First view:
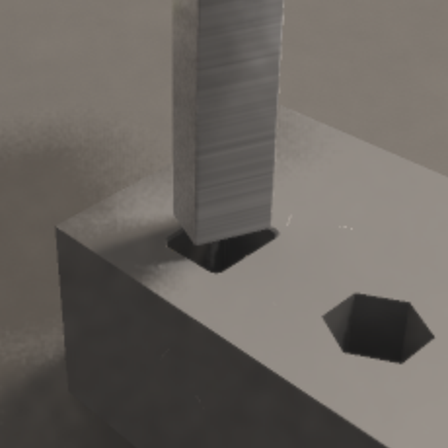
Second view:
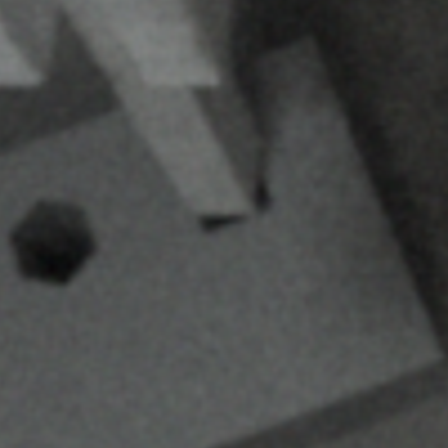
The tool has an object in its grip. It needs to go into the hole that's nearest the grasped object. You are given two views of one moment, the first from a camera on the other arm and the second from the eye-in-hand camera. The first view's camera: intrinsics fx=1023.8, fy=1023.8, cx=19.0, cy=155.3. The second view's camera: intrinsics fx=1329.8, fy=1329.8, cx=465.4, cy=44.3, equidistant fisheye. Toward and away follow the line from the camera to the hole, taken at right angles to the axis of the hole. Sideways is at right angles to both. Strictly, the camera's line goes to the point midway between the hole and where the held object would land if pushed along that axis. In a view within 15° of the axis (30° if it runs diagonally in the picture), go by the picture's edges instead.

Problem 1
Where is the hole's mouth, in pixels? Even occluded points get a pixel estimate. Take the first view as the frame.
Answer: [221, 237]

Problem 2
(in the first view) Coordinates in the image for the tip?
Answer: [221, 219]

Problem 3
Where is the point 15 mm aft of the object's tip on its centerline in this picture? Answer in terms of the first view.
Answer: [223, 121]

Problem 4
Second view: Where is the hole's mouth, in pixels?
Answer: [222, 177]

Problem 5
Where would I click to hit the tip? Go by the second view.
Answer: [226, 174]

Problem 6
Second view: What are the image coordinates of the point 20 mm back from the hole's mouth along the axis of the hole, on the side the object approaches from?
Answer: [194, 123]

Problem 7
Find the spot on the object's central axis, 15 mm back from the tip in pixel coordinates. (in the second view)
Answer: [205, 135]

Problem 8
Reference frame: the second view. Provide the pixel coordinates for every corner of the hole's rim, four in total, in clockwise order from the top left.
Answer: [174, 148], [241, 123], [272, 206], [204, 232]

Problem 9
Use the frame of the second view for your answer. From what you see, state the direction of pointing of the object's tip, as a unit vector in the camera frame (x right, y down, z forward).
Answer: [-0.01, 0.40, 0.92]

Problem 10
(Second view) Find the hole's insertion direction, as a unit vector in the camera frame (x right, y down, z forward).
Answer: [0.00, 0.40, 0.92]

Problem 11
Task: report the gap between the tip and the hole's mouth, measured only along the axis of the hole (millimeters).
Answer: 2.1

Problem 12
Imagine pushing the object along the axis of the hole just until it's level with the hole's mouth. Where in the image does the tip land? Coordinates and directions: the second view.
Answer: [229, 179]

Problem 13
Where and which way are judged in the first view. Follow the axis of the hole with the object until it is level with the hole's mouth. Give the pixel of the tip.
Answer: [221, 233]

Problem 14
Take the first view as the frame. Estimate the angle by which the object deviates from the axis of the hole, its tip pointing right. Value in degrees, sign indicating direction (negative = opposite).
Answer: 0

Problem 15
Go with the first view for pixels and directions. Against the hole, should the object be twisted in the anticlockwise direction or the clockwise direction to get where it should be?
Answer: anticlockwise

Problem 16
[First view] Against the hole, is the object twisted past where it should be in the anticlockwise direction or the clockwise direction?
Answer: clockwise

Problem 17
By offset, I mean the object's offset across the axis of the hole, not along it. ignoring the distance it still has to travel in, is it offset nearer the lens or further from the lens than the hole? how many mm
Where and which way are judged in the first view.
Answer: further from the lens, 0.9 mm

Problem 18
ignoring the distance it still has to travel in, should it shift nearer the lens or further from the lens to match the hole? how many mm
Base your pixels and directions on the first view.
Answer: nearer the lens, 0.9 mm

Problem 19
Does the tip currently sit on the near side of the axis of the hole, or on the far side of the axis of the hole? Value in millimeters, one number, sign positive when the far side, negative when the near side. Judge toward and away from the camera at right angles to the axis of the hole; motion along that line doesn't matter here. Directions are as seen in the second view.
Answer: -0.7

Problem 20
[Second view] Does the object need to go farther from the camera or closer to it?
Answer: Farther from the camera, by 0.7 mm.
